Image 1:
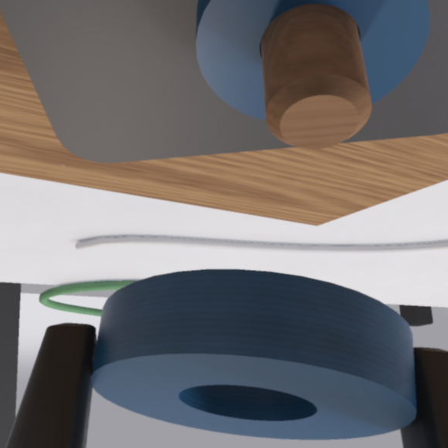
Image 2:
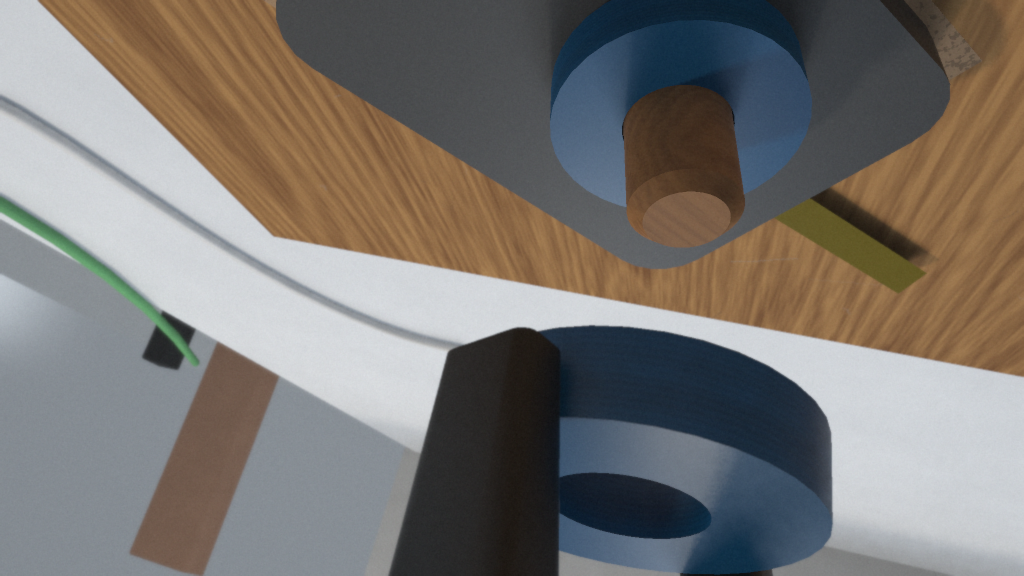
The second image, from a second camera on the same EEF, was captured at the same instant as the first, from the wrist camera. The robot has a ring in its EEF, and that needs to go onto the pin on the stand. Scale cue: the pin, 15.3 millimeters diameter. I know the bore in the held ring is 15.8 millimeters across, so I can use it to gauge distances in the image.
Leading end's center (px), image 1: (251, 331)
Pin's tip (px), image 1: (318, 123)
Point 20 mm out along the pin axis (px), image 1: (333, 236)
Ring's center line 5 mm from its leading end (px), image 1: (248, 371)
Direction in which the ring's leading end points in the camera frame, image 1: [0.13, -0.88, 0.46]
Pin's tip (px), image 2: (686, 220)
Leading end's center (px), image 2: (636, 423)
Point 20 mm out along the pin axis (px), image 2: (698, 353)
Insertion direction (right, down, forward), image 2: [0.05, -0.81, 0.58]
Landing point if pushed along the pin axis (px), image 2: (627, 182)
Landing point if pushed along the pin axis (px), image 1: (244, 131)
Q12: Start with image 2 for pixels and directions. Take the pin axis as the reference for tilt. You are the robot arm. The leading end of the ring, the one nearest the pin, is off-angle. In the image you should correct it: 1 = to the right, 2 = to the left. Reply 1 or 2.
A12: 2
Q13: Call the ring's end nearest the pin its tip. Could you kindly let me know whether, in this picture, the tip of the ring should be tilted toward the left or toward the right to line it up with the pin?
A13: The tip should be tilted toward the left.
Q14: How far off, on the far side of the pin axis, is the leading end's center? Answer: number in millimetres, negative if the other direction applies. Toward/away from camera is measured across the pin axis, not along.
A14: -8.3
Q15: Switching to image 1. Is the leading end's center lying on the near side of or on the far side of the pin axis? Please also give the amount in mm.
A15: 0.1 mm to the far side
